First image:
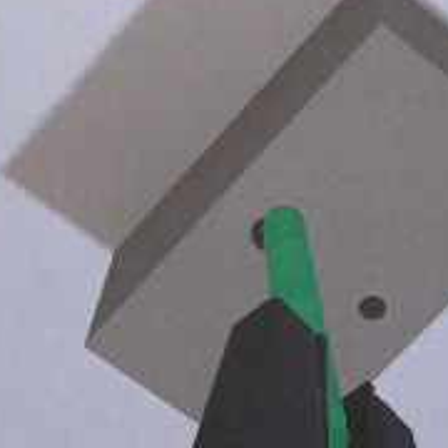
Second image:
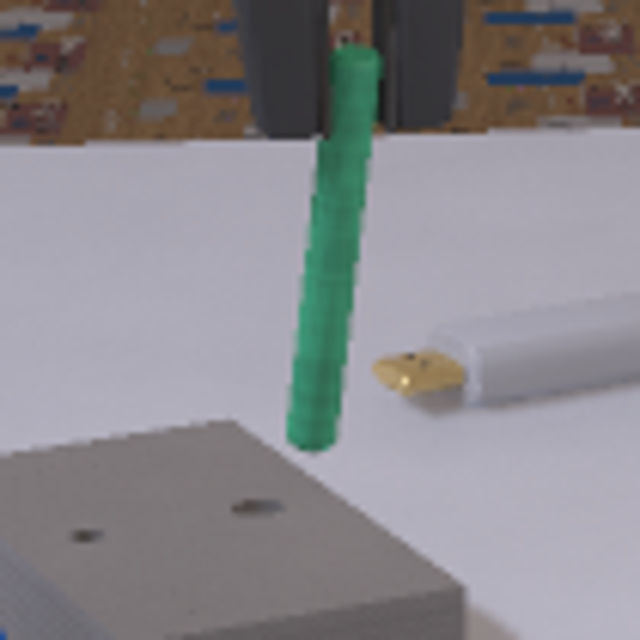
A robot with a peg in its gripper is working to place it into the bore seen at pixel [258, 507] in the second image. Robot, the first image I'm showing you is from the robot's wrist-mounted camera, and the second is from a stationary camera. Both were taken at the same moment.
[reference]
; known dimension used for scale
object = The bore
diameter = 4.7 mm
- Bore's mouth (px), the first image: [270, 234]
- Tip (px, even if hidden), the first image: [283, 223]
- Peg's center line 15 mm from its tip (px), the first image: [294, 293]
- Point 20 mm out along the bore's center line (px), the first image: [260, 366]
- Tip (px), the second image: [310, 443]
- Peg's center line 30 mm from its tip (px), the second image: [347, 122]
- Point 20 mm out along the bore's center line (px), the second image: [251, 282]
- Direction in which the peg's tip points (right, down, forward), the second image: [-0.13, 0.94, 0.31]
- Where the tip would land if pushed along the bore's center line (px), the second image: [312, 521]
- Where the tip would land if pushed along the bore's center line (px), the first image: [285, 186]
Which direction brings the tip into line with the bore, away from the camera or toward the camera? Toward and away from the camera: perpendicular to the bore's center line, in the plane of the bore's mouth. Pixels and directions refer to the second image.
Away
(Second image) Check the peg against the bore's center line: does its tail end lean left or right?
Right
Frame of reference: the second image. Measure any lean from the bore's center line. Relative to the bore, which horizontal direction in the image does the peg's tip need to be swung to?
Right
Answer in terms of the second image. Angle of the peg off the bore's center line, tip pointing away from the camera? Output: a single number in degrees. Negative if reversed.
11
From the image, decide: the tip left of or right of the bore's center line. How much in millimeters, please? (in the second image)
Right, 5 mm
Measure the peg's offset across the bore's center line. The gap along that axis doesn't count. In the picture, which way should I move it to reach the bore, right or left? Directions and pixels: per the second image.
left
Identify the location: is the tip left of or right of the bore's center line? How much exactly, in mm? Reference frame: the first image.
Right, 1 mm
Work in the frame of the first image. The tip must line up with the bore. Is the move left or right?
Left
